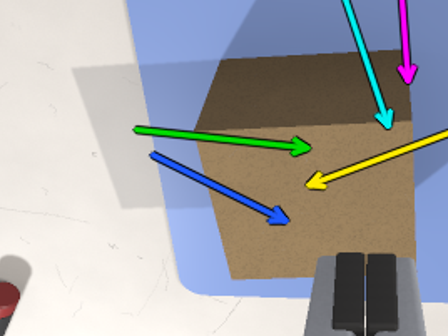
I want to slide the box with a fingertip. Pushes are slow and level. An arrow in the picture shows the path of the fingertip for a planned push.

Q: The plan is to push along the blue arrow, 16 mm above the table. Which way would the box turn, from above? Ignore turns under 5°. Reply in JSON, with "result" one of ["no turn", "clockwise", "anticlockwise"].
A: {"result": "anticlockwise"}
